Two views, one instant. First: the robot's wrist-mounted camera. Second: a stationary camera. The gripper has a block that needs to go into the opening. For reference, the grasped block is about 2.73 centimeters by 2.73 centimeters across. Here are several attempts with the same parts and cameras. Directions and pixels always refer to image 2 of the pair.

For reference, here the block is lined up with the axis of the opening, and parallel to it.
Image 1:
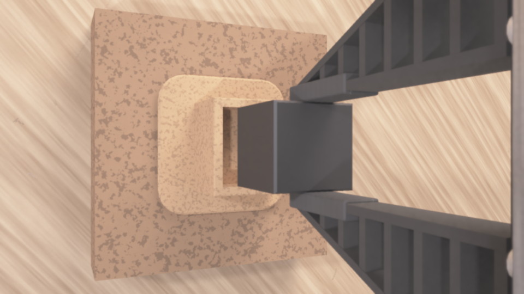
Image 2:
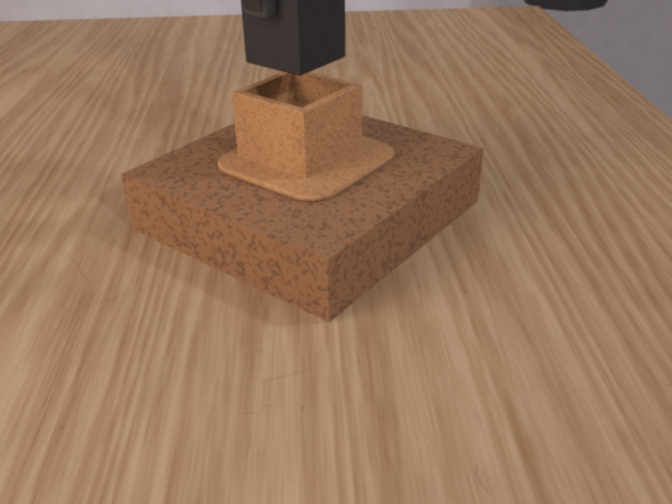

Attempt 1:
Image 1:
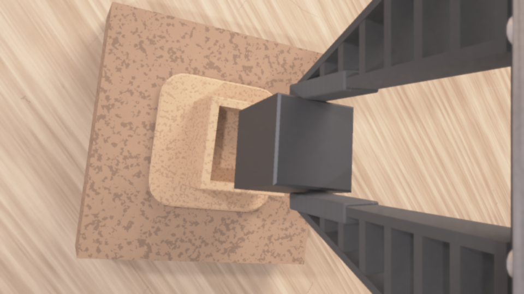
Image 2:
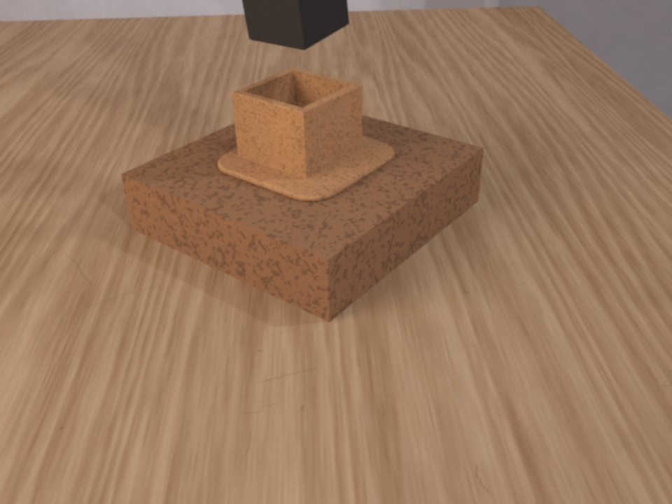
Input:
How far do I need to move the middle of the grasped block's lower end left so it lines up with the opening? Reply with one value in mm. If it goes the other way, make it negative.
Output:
2
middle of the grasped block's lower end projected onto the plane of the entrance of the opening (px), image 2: (301, 86)
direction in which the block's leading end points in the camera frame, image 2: [0.10, 0.79, 0.61]

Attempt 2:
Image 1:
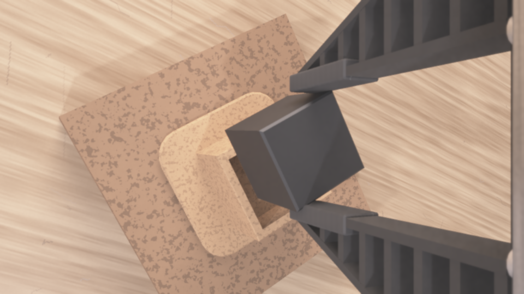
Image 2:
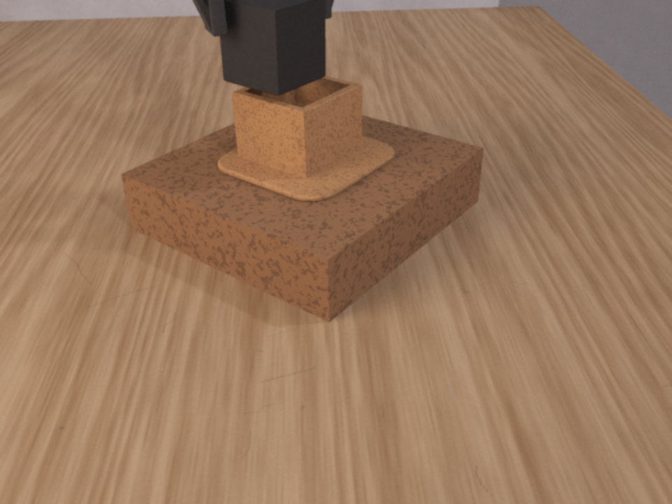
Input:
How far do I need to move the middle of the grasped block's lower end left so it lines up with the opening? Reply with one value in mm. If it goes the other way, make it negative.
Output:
-8
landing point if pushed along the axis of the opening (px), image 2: (276, 97)
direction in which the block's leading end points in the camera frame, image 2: [0.00, 0.85, 0.53]
